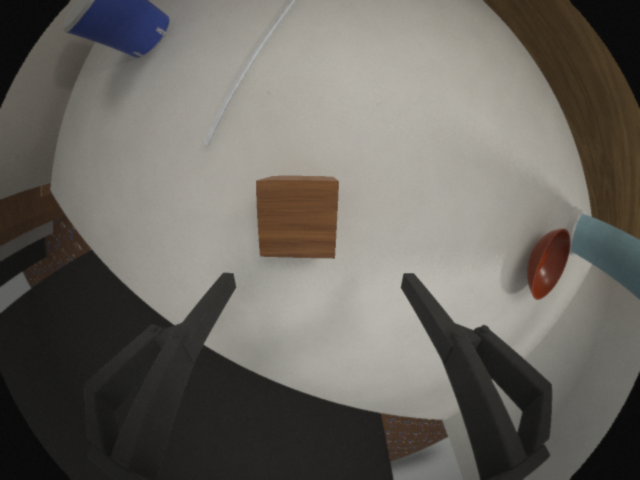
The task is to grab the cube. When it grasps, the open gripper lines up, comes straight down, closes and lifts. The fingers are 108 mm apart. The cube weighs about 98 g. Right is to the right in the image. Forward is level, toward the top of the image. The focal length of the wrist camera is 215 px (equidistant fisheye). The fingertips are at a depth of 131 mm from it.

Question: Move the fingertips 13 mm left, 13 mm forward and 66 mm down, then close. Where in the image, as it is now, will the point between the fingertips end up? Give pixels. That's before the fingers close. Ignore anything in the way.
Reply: (304, 230)

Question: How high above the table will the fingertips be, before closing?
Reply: 15 mm

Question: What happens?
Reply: It's held firmly, and lifts cleanly.

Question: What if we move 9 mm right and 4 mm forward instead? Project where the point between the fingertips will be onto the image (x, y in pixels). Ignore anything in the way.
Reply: (333, 276)

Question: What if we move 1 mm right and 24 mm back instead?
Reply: (319, 313)
